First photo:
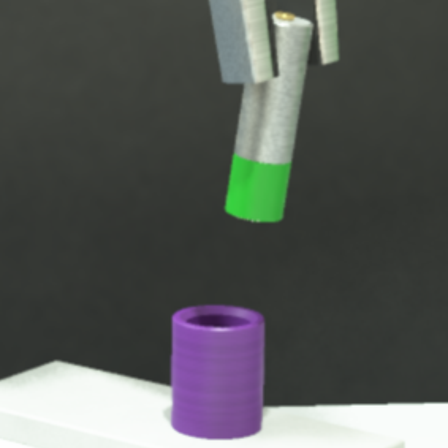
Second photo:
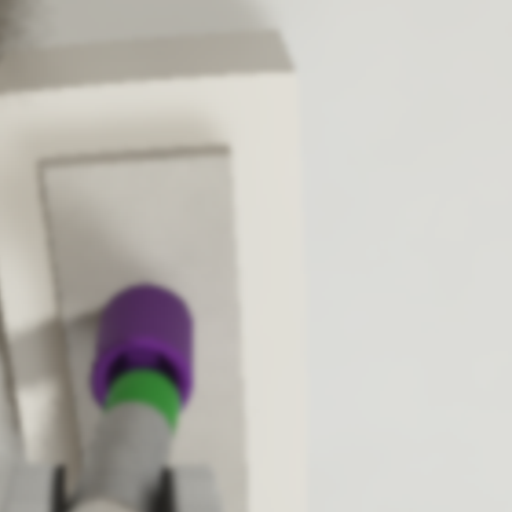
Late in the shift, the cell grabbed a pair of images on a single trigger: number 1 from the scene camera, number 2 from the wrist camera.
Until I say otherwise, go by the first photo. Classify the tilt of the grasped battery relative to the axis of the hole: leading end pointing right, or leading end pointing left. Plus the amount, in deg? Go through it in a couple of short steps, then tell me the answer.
Leading end at (253, 214)
50 mm back along its center line: (284, 19)
If it were straight, that would be at (257, 16)
The difference has a component of 26.9 px right
At about 4.07 px/mm, that's 26.9 / 4.07 = 6.6 mm
Its rear end leans asin(6.6 / 50) = 8° that way, so its leading end points left
Answer: Left, 8°
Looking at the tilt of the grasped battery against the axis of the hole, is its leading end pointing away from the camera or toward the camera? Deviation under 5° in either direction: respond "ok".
ok
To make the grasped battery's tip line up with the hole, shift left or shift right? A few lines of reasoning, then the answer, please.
Leading end at (253, 214), hole at (218, 317)
Gap along the axis ≈ 29.2 mm
Pushed straight in, it lands at (251, 327)
Its miss has a component of 32.9 px right
Scale that way ≈ 3.94 px/mm
Offset = 32.9 / 3.94 = 8.4 mm
Answer: Left
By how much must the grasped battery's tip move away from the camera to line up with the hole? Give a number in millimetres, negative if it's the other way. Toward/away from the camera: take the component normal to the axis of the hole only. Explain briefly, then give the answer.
The first photo: leading end at (253, 214), hole at (218, 317)
The second photo: leading end at (144, 403), hole at (141, 384)
Let g be the gap along the axis, d the offset away from the first photo's camera, and s the offset to the right in the first photo
s ≈ 8.4 mm
In the first photo it looks 25.7 mm out along the axis: 0.97 g + 0.26 d = 25.7
In the second photo it looks 1.0 mm across the axis (right is positive): -0.72 d - 0.7 s = 1.0
Solving: g = 29.1 mm, d = -9.6 mm
Answer: 9.6
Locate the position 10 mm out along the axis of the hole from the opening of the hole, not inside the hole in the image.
(219, 279)
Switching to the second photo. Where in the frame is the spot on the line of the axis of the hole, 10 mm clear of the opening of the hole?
(138, 407)
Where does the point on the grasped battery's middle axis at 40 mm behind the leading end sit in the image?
(114, 505)
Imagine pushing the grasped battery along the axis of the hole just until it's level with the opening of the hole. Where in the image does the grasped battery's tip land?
(150, 335)
